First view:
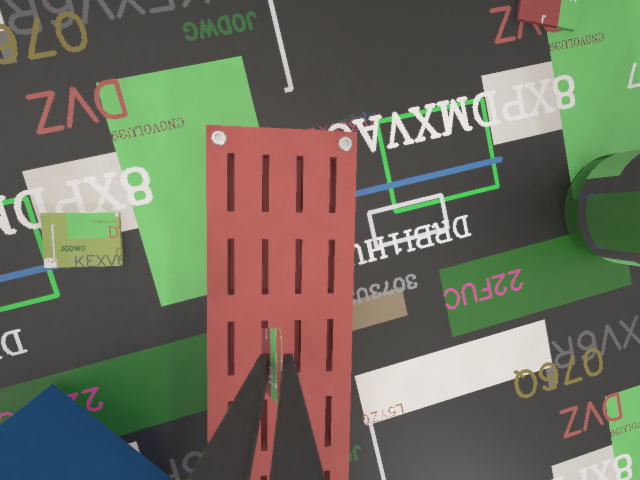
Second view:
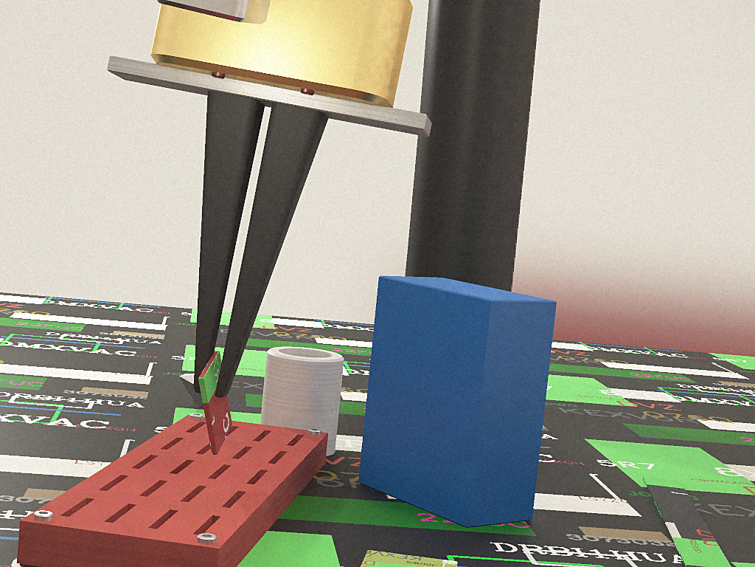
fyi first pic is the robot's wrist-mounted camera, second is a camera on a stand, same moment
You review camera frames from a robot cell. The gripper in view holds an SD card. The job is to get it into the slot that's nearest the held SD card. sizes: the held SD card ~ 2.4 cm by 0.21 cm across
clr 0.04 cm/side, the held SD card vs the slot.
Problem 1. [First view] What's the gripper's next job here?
Swing the SD card's rear end 9 deg to the left and 18 deg further from the camera, pivoting on its leading end. Then slide it straight in.
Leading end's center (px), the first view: (264, 357)
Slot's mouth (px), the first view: (264, 347)
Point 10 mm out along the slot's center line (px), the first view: (264, 356)
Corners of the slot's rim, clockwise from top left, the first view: (261, 320), (268, 320), (267, 374), (261, 374)
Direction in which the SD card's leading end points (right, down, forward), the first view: [-0.31, 0.22, 0.93]
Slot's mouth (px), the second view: (219, 471)
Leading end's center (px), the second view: (222, 439)
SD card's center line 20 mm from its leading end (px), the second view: (214, 392)
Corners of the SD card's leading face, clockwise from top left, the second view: (227, 425), (232, 425), (217, 454), (212, 455)
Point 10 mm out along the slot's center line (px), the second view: (222, 446)
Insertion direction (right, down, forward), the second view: [-0.10, 0.99, 0.09]
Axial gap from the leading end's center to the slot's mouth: 1.25 cm
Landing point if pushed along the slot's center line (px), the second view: (219, 471)
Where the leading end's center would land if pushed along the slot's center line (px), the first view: (264, 347)
